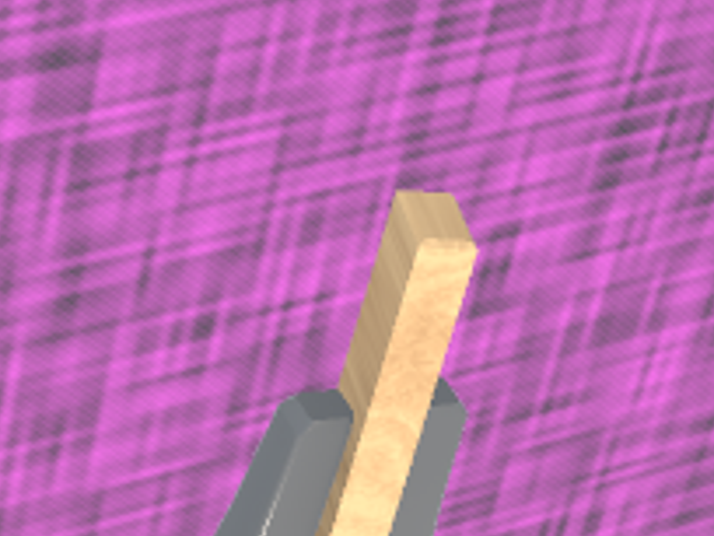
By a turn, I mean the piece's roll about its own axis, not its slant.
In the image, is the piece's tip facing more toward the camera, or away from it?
Toward
